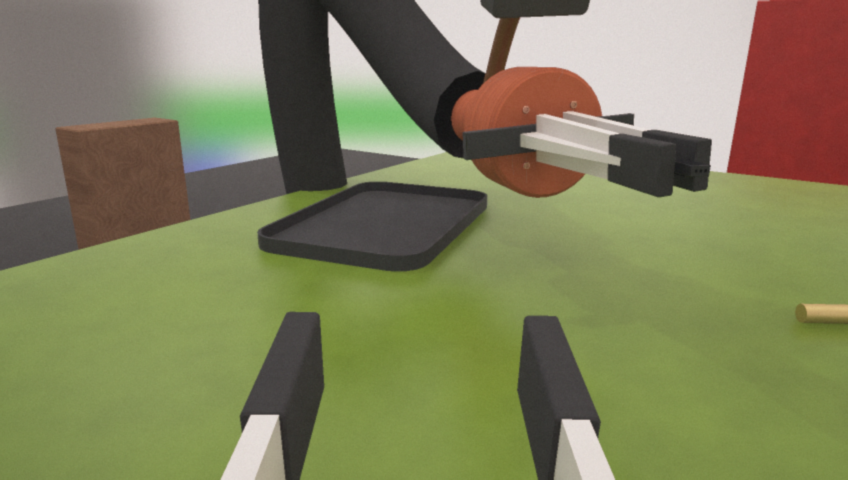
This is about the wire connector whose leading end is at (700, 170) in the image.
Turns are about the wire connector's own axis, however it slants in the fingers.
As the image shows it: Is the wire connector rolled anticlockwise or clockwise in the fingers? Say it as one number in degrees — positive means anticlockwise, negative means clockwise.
-5.4
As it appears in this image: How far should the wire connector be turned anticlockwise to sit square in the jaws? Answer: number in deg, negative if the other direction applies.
5.4
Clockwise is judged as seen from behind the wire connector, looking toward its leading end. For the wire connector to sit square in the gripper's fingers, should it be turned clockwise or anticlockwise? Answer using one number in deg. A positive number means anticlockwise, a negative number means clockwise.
-5.4
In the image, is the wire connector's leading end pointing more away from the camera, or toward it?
toward
